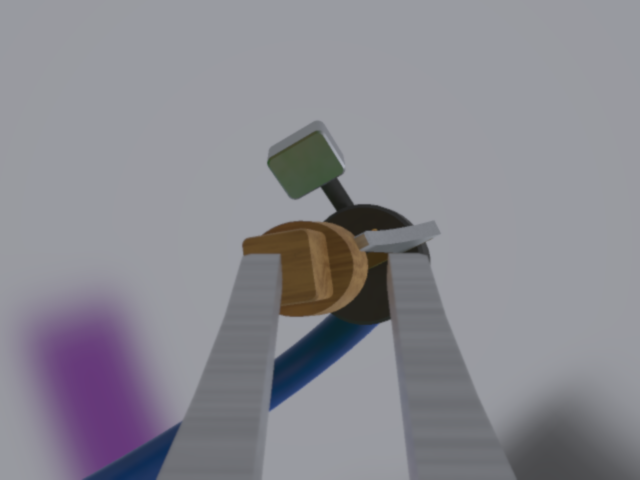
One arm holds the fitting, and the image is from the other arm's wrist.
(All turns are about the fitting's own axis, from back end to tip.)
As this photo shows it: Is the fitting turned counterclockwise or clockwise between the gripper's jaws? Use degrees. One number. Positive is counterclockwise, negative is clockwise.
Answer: -17
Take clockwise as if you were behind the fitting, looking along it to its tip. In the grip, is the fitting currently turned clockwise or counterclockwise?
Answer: Counterclockwise
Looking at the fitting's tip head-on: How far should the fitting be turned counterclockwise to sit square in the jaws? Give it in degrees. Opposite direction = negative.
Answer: 17
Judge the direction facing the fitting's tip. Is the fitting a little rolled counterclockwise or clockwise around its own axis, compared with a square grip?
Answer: Clockwise
